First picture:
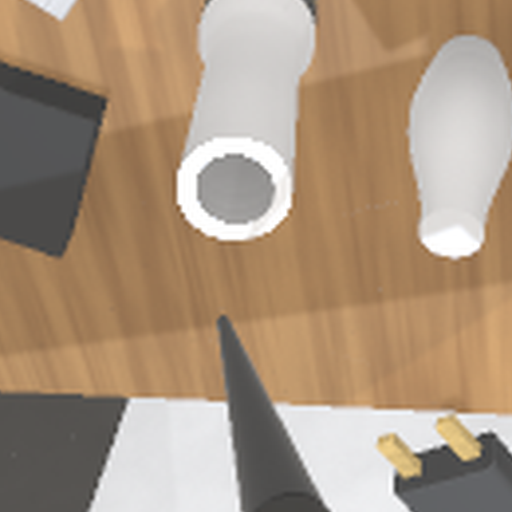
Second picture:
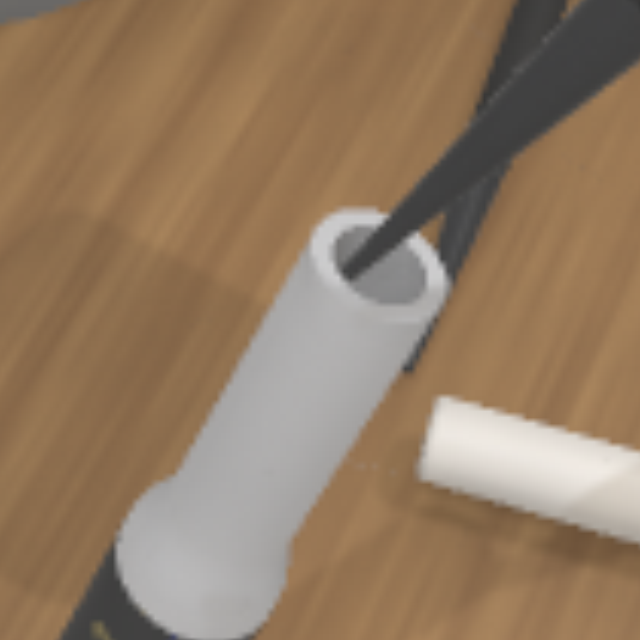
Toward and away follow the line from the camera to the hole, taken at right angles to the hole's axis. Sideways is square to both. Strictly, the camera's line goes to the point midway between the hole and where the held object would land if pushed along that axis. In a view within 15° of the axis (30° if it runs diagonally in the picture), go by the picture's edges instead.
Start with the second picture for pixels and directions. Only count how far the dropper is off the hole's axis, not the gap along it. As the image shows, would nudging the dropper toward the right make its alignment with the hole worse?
No
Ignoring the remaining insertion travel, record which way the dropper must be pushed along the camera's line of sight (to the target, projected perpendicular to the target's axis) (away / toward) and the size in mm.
Away, 15.1 mm
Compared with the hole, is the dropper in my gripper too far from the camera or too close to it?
It's too close to the camera.
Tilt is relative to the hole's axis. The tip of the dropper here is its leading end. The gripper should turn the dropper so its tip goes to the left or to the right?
So the tip goes to the right.
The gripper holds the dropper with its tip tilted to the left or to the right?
The tip is tilted to the left.
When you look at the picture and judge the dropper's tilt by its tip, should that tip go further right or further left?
The tip should go further right.
